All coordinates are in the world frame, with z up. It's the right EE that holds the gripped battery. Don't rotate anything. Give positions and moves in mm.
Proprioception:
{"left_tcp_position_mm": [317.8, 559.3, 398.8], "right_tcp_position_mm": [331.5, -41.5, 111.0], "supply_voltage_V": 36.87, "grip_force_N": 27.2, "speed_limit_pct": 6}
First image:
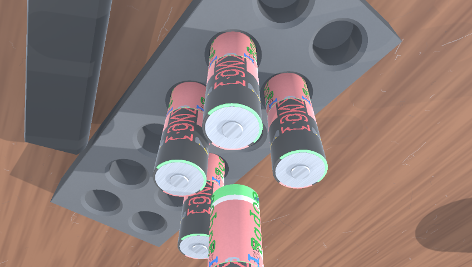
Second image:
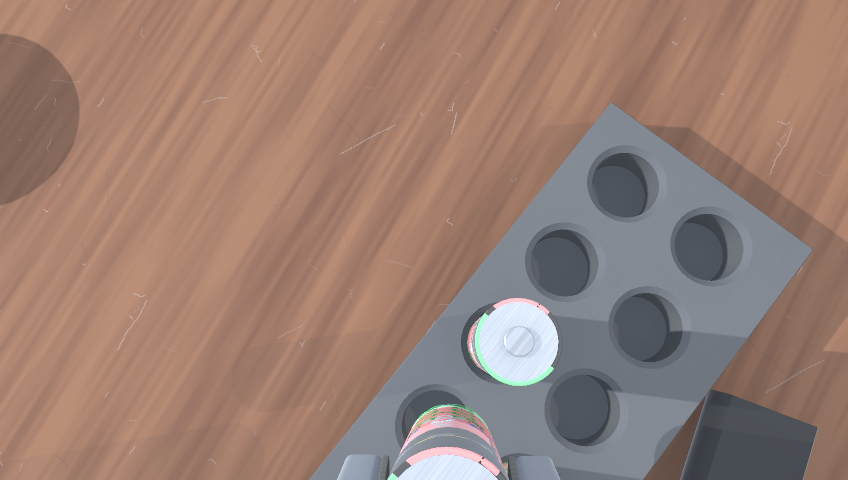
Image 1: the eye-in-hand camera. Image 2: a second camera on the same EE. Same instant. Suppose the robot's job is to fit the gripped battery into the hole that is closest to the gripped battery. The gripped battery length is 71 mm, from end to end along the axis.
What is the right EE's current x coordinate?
331.5
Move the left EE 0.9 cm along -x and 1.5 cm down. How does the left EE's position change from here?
[-9.0, 0.0, -15.0]
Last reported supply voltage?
36.87 V
